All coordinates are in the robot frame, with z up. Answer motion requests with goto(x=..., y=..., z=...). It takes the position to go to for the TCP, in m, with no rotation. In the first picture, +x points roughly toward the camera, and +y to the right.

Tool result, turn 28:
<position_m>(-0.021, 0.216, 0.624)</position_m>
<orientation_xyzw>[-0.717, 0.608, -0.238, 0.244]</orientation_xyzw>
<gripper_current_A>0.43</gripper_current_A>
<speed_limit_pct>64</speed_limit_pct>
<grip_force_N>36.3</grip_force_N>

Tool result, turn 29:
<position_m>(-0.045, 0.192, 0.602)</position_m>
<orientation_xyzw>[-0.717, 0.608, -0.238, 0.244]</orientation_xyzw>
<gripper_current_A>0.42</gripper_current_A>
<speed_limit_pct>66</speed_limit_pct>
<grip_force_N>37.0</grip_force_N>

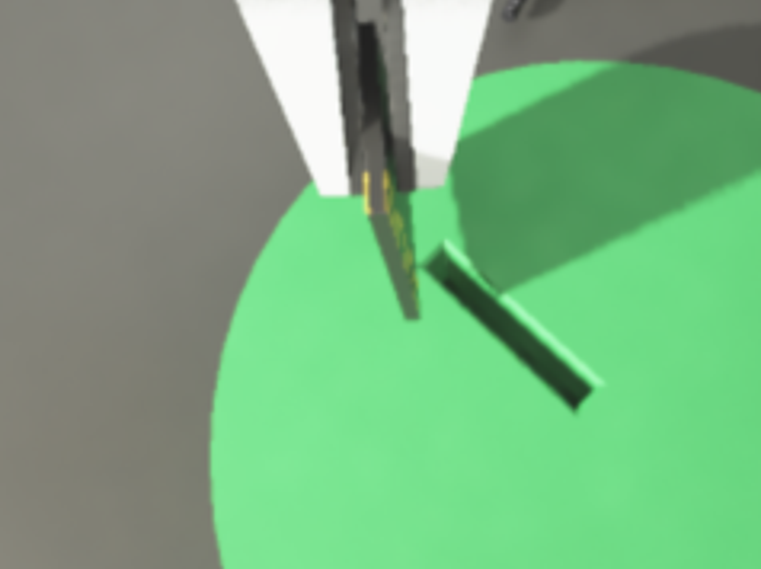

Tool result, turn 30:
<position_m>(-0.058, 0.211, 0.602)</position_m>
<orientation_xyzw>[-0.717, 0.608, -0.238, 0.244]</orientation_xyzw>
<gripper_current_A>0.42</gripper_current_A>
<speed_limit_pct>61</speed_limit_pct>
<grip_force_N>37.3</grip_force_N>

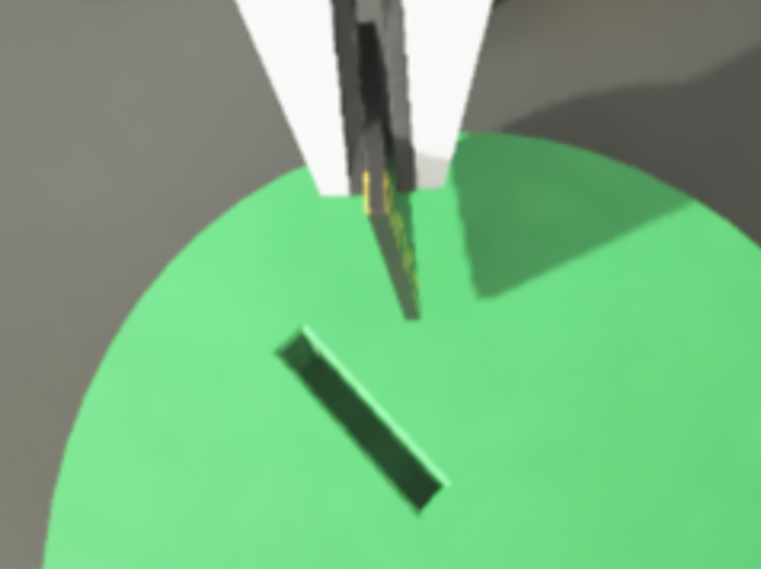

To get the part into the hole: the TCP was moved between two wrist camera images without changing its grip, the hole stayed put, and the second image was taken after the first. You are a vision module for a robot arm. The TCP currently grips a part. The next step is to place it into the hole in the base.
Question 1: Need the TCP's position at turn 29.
(-0.045, 0.192, 0.602)
